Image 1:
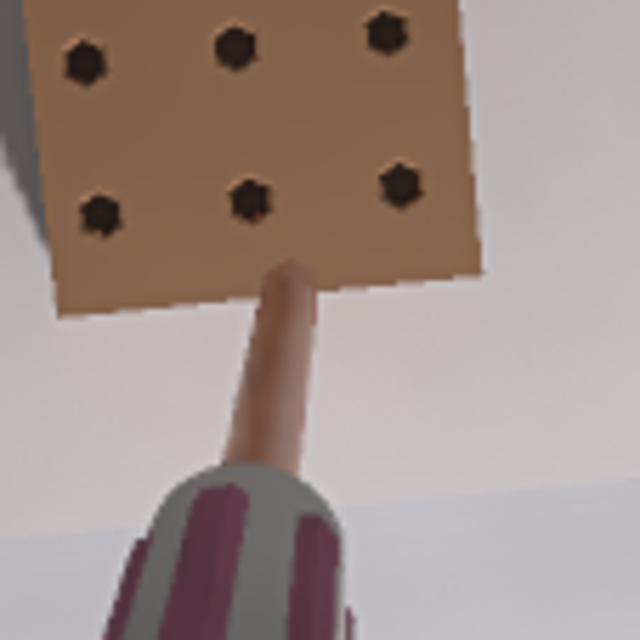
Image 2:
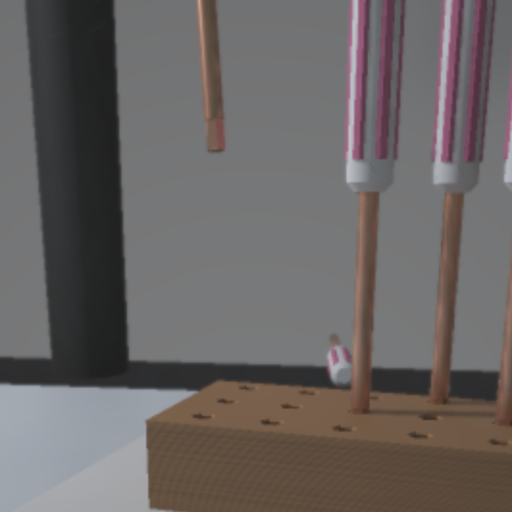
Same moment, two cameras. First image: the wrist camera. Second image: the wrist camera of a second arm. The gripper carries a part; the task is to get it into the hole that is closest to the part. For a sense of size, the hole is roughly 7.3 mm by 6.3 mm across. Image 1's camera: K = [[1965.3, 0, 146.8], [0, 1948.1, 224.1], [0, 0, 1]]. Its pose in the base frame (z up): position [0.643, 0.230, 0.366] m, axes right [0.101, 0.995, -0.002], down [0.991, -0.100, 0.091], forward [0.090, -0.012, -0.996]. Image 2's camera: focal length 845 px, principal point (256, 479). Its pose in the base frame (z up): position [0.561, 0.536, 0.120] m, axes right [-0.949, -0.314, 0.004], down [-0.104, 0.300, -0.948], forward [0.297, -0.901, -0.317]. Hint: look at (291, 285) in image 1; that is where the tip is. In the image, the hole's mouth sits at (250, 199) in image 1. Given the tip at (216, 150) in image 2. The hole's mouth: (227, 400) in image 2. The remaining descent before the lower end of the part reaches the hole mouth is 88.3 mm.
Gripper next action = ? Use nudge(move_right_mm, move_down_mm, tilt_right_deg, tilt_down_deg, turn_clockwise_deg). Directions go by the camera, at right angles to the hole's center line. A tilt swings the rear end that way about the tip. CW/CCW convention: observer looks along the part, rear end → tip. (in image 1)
nudge(-0.4, -3.4, 6, -7, -3)
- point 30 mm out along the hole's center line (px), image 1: (260, 215)
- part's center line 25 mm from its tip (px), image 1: (281, 342)
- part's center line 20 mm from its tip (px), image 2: (212, 89)
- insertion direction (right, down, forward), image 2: [0.00, 0.95, 0.32]
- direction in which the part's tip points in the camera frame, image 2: [0.06, 0.98, 0.17]
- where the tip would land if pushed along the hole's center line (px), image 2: (218, 400)
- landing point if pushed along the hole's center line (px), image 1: (252, 220)
